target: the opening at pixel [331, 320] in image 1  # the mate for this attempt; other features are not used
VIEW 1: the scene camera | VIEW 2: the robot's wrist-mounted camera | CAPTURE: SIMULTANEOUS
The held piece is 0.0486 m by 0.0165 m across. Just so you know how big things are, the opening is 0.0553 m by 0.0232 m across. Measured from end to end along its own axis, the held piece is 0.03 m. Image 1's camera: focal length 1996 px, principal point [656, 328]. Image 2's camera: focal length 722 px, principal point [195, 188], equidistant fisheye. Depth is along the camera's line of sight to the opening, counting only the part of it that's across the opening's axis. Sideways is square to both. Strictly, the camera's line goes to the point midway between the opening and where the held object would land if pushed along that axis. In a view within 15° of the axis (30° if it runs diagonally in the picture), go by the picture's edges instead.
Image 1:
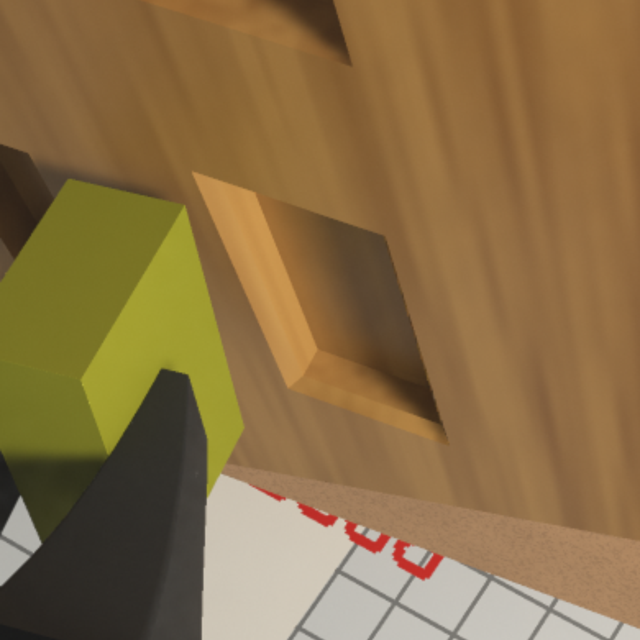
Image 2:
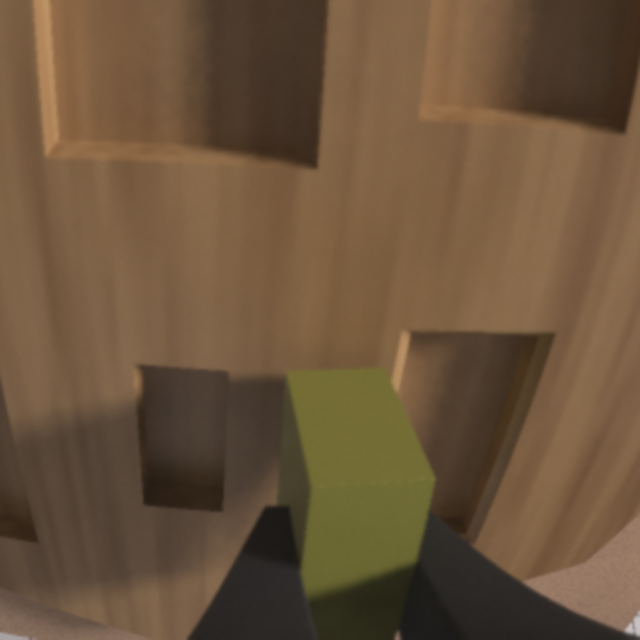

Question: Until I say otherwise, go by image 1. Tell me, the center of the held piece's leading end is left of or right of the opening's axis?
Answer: Left
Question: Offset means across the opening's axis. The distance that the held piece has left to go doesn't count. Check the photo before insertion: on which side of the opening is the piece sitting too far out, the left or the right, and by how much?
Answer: The left, 21 mm
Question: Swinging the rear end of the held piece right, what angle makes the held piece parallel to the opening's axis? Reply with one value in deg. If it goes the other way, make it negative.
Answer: -1.1
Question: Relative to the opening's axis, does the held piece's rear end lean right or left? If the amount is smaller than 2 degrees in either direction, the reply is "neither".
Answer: neither
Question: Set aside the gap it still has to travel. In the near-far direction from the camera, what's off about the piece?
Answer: It's too far from the camera.
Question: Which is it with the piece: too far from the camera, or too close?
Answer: Too far from the camera, 11 mm.
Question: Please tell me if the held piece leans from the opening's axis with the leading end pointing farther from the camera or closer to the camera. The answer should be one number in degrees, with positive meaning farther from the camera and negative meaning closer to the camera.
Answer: +11.7
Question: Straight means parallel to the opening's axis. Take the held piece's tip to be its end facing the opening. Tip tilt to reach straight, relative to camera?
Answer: 11.7° toward the camera.
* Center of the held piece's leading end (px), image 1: [162, 310]
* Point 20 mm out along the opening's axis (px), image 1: [263, 442]
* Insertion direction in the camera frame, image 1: [0.38, -0.82, 0.44]
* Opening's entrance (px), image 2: [445, 455]
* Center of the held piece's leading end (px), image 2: [323, 484]
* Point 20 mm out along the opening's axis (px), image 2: [462, 539]
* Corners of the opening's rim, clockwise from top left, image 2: [412, 339], [542, 341], [467, 541], [362, 542]
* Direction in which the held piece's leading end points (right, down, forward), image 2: [0.00, -0.28, 0.96]
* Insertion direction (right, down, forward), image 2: [0.11, -0.44, 0.89]
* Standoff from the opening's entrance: 7 mm
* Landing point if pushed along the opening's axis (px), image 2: [322, 457]
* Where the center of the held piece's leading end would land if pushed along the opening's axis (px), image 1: [184, 272]
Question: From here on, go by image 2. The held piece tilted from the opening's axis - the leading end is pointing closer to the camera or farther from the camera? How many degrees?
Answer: Farther, 8.3 degrees
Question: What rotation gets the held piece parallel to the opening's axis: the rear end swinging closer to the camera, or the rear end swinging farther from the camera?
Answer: Farther
